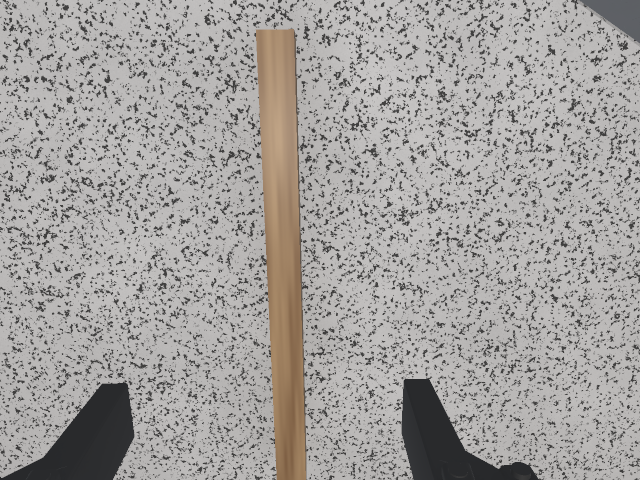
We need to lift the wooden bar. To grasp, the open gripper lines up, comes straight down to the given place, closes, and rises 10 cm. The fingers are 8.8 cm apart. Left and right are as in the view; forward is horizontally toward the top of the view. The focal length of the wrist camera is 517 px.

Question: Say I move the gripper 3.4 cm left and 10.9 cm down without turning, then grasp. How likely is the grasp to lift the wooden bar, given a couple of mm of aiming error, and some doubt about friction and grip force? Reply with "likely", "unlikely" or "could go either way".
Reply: could go either way

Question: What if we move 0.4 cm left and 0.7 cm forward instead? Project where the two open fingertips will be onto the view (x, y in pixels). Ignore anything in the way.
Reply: [115, 390] and [390, 386]

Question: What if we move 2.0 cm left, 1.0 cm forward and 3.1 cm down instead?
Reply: [101, 336] and [335, 333]

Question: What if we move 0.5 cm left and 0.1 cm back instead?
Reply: [115, 414] and [386, 410]

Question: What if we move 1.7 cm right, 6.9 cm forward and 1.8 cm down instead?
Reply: [181, 189] and [457, 186]
